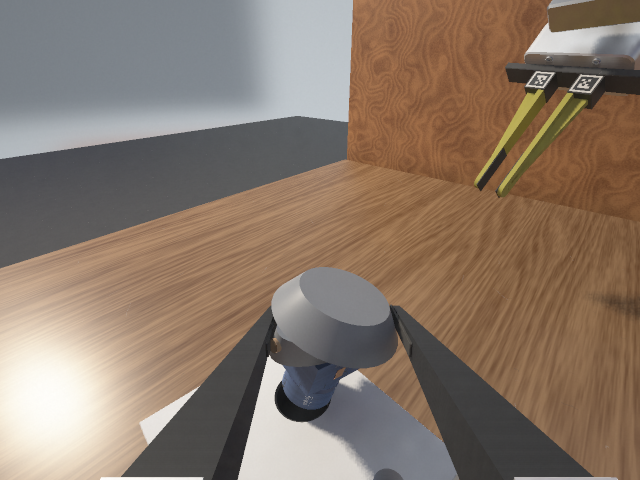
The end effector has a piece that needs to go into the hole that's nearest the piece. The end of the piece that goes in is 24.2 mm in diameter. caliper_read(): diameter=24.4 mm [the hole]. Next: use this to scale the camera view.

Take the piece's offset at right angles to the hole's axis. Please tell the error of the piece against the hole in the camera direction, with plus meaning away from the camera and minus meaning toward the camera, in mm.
+0.9 mm
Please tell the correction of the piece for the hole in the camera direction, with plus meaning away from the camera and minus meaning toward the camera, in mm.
-0.9 mm
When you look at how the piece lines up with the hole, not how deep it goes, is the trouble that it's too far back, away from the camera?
Yes
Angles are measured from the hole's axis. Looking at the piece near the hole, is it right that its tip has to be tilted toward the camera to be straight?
No
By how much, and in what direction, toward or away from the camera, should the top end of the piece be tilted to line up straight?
3° toward the camera
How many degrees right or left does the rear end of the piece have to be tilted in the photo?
17° left.
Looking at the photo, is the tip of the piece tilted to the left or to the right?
To the left.
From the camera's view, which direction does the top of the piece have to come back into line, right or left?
Left
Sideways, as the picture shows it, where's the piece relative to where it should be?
Too far right
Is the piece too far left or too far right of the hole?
right
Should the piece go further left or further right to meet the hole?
left
